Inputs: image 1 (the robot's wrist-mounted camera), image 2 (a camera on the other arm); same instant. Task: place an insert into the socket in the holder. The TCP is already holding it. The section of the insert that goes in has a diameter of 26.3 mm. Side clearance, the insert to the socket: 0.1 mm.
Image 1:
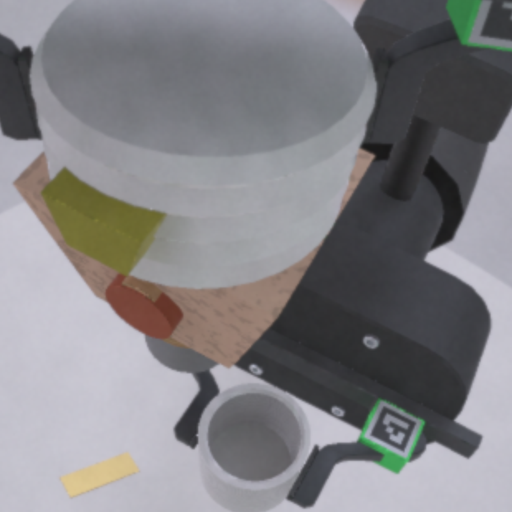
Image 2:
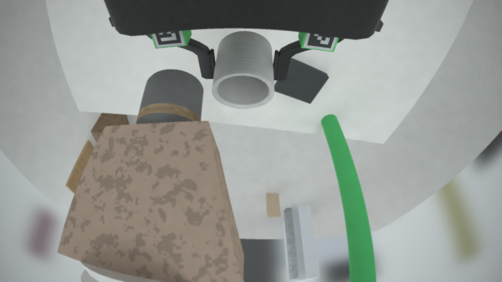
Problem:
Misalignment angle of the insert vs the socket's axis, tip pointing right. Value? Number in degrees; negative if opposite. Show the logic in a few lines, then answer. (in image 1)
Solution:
Tip at [190, 333]
50 mm back along its center line: [195, 228]
If it were straight, that would be at [184, 226]
The difference has a component of 11.1 px right
At about 4.47 px/mm, that's 11.1 / 4.47 = 2.5 mm
Its tail end leans asin(2.5 / 50) = 3° that way, so its tip points left
Final answer: -3
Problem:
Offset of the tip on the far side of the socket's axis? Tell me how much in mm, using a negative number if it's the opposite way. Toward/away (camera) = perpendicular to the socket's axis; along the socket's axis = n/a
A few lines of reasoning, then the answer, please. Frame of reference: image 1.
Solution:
Image 1: tip at [190, 333], socket at [254, 434]
Image 2: tip at [174, 87], socket at [242, 93]
Let g be the gap along the axis, d the offset away from image 1's camera, and s the offset to the right in image 1
s ≈ -19.5 mm
In image 1 it looks 25.2 mm out along the axis: 0.34 g + 0.93 d + 0.15 s = 25.2
In image 2 it looks -2.2 mm out along the axis: 0.82 g - 0.49 d - 0.28 s = -2.2
Solving: g = 7.2 mm, d = 27.6 mm
Final answer: 27.6
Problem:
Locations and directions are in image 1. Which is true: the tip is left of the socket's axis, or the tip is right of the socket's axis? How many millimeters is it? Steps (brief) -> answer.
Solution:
Tip at [190, 333], socket at [254, 434]
Gap along the axis ≈ 7.3 mm
Pushed straight in, it lands at [190, 345]
Its miss has a component of 67.5 px left
Scale that way ≈ 3.46 px/mm
Offset = 67.5 / 3.46 = 19.5 mm
Final answer: 19.5 mm left
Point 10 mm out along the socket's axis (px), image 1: [256, 422]
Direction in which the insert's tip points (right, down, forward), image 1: [-0.06, 0.46, 0.89]
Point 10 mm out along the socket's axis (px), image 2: [242, 110]
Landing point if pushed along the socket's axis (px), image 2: [178, 74]
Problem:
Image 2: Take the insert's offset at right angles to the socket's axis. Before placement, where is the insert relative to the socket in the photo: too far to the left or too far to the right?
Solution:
It's too far to the left.
